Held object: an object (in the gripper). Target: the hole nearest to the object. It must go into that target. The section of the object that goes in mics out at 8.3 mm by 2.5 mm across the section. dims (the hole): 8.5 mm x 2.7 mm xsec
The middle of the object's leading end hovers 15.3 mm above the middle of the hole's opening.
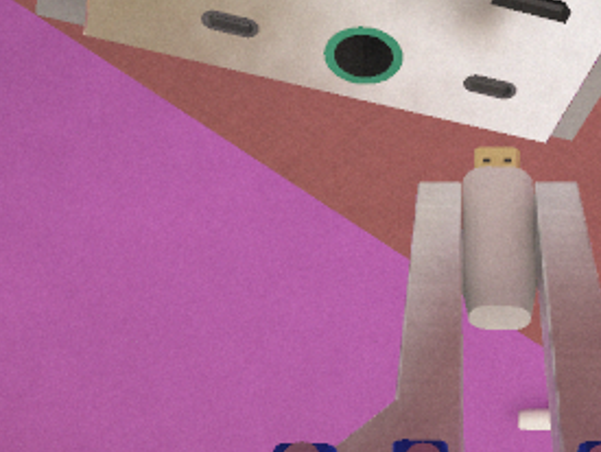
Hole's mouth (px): [490, 87]
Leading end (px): [497, 151]
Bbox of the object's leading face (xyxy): [474, 146, 519, 156]
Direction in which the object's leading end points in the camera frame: [0.05, -0.69, 0.72]
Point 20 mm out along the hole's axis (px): [493, 167]
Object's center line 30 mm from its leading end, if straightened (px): [503, 294]
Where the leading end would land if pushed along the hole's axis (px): [494, 90]

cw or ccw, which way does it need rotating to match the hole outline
cw

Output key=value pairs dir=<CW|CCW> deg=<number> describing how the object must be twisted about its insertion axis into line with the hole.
dir=CW deg=19.2

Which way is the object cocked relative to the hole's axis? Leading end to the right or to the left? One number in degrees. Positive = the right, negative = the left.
1.3

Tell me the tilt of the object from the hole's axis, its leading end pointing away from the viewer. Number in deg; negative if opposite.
0.5

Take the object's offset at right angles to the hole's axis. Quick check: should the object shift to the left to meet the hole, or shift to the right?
It should shift to the left.

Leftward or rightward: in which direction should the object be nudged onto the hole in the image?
Leftward

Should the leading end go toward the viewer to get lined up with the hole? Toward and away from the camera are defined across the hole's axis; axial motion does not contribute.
Yes
